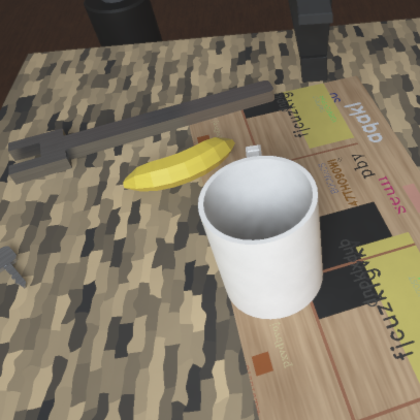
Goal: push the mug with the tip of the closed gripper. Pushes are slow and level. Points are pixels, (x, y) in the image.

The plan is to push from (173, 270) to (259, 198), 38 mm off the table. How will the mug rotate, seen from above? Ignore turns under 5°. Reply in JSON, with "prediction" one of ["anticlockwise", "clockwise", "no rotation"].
{"prediction": "clockwise"}
